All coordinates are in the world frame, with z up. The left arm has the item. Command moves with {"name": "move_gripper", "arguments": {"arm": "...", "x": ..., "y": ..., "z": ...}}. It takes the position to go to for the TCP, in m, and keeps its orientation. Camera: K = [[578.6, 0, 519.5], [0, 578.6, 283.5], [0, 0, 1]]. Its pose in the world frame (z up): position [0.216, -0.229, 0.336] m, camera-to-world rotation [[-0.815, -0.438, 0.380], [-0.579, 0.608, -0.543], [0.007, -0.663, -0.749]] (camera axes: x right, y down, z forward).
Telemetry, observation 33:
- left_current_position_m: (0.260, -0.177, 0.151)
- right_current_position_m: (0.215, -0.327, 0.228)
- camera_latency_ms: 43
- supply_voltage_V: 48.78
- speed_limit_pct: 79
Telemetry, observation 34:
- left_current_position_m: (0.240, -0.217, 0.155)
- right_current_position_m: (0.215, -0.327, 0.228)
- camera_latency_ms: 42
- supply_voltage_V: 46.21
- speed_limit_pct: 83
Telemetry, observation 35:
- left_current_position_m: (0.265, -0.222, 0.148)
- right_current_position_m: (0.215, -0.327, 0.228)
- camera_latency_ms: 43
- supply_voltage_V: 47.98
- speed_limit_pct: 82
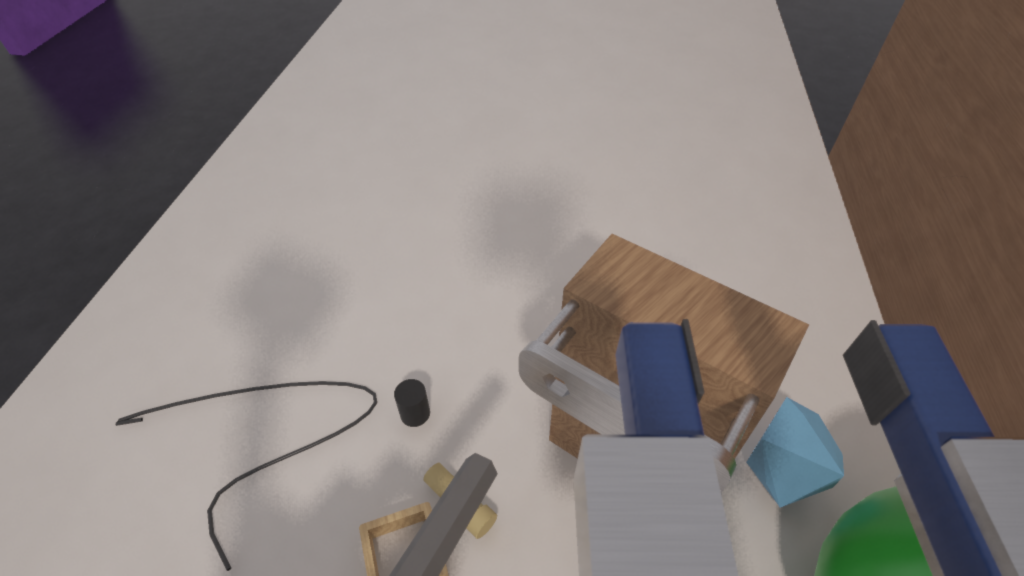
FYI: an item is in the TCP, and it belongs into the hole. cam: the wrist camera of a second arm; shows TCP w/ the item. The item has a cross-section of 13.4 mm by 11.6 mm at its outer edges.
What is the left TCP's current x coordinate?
0.265
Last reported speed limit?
82%
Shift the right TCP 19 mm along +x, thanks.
{"name": "move_gripper", "arguments": {"arm": "right", "x": 0.234, "y": -0.327, "z": 0.228}}
